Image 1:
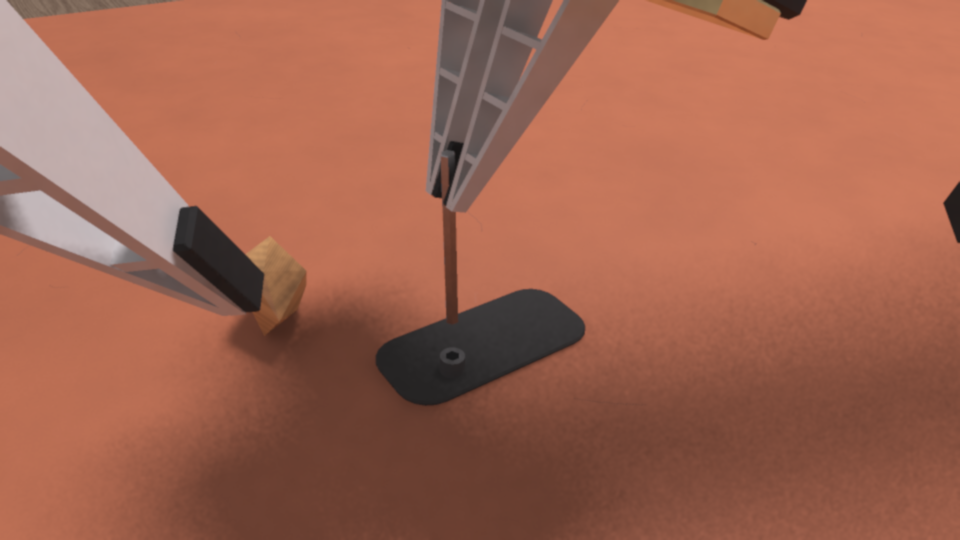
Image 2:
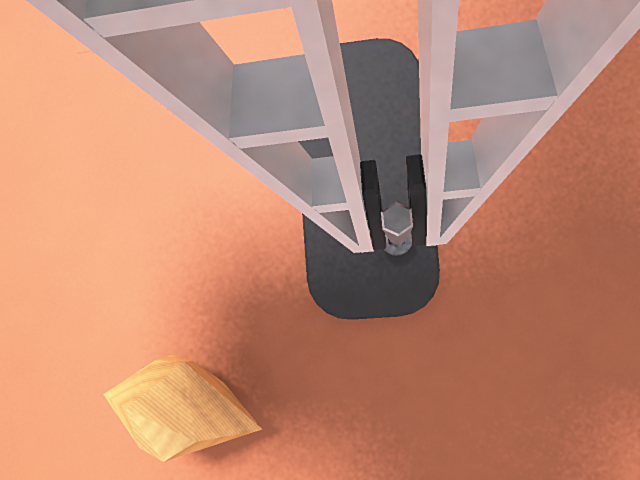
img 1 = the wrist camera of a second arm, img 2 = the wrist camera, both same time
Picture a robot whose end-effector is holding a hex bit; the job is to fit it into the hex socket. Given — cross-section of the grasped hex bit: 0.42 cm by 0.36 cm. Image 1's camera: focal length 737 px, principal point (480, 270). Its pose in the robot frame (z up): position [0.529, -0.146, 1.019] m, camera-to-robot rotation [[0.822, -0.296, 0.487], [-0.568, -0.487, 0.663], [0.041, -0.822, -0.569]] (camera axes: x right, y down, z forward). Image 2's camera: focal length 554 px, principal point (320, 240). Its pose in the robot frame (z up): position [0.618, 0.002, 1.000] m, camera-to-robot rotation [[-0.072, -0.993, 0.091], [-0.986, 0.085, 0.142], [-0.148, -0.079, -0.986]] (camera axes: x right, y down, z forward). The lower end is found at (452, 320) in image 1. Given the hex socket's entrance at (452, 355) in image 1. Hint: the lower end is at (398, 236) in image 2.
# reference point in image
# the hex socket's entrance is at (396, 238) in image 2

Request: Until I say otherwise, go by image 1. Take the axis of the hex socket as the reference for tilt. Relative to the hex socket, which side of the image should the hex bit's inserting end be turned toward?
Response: Left
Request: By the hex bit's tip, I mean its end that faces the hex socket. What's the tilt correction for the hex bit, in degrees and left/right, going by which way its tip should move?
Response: 2.3° left
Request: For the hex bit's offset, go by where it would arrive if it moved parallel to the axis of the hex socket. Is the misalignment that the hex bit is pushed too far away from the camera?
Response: No
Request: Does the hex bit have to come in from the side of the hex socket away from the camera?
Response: No
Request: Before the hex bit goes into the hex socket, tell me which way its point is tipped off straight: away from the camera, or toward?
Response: Away
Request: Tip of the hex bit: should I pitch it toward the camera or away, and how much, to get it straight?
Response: Toward, 1.7°
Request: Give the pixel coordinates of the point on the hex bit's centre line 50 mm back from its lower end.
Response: (448, 178)
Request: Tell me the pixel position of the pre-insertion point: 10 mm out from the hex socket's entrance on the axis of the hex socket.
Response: (453, 331)
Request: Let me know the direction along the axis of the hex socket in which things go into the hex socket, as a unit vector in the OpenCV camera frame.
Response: [-0.04, 0.82, 0.57]
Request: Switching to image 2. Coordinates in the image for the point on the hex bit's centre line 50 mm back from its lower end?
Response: (397, 222)
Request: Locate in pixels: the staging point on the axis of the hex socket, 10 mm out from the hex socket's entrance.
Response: (395, 234)
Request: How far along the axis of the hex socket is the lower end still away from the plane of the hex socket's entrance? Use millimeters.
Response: 15.0 mm
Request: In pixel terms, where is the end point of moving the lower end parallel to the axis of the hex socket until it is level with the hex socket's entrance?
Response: (398, 241)
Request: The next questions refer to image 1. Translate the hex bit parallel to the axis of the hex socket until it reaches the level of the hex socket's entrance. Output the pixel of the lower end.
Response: (451, 357)
